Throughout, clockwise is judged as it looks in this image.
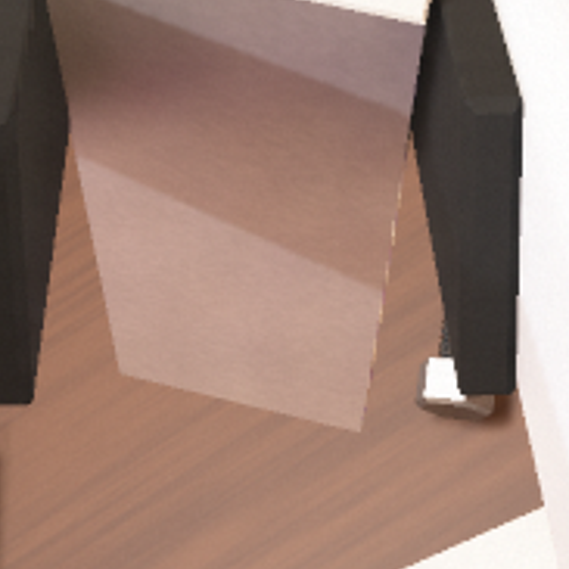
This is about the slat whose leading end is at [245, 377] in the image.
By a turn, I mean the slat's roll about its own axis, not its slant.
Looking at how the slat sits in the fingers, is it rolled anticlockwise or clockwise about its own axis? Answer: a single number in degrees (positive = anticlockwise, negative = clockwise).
-14.6
